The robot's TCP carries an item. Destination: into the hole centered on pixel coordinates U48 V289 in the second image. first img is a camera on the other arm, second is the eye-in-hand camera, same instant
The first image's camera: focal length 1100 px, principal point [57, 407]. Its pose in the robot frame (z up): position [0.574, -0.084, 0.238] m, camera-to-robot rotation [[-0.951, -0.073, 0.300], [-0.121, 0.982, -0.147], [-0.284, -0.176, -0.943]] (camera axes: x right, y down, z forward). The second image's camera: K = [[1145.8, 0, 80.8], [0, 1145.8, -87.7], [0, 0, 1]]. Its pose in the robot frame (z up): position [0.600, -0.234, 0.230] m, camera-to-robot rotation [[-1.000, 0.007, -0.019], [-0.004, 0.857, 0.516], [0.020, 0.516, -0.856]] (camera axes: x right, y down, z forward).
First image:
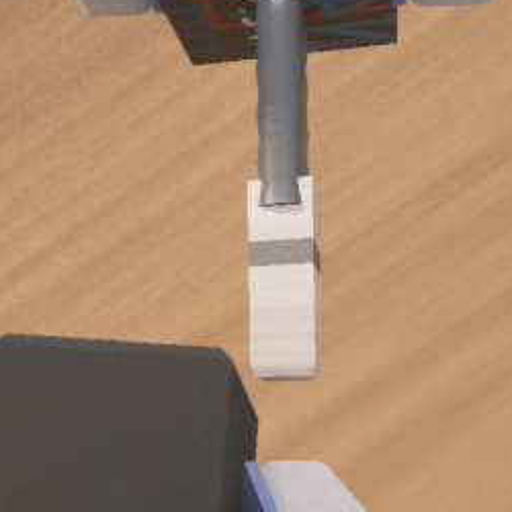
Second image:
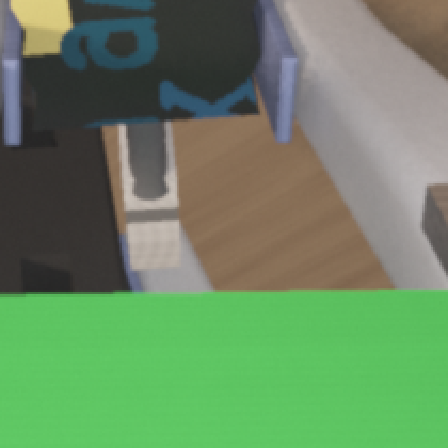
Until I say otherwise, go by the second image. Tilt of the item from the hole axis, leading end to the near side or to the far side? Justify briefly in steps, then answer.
If it were straight, the item would be seen about 38° from end-on
It's seen about 34° from end-on
Its tail end leans 38 - 34 = 4° to the near side, so its leading end points to the far side
=> Far side
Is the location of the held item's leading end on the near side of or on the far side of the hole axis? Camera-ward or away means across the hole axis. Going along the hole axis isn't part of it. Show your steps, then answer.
The second image: leading end at [153, 239], hole at [48, 289]
The first image: leading end at [287, 378], hole at [143, 368]
Let g be the gap along the axis, d the offset away from the second image's camera, and s the offset to the right in the second image
s ≈ 14.6 mm
In the second image it looks 6.4 mm out along the axis: 0.58 g + 0.81 d - 0.06 s = 6.4
In the first image it looks 0.3 mm out along the axis: 0.99 g - 0.1 d + 0.03 s = 0.3
Solving: g = 0.7 mm, d = 8.5 mm
=> Far side
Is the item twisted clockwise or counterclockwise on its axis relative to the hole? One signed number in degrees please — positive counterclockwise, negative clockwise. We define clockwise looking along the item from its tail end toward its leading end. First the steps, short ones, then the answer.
Across its leading end, its midline runs from [132, 241] to [174, 238]
Matched to the hole, that would run from [132, 242] to [174, 236]
So it's rolled about 5° clockwise
=> -5
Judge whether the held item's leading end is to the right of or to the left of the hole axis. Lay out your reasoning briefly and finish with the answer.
Leading end at [153, 239], hole at [48, 289]
Gap along the axis ≈ 0.7 mm
Pushed straight in, it lands at [153, 242]
Its miss has a component of 103.4 px right
Scale that way ≈ 7.06 px/mm
Offset = 103.4 / 7.06 = 14.6 mm
=> Right
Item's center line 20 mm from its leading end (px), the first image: [284, 204]
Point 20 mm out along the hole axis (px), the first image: [159, 192]
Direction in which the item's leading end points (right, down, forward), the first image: [0.01, 1.00, -0.04]
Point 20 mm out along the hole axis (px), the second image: [47, 193]
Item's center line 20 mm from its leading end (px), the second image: [147, 151]
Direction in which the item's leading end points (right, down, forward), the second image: [0.08, 0.77, 0.63]
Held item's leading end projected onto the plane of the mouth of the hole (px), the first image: [287, 384]
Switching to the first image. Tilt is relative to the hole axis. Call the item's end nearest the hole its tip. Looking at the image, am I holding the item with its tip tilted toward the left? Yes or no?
No
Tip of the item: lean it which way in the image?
Left
